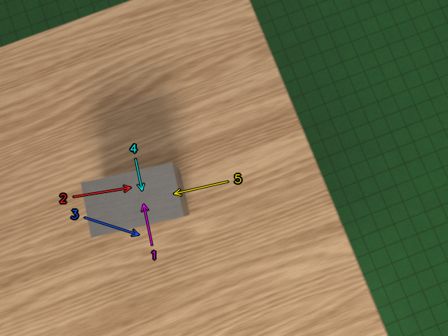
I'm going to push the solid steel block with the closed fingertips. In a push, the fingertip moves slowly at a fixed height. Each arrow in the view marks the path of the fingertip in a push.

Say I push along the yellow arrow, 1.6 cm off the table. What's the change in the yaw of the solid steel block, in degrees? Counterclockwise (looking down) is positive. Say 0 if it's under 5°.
0
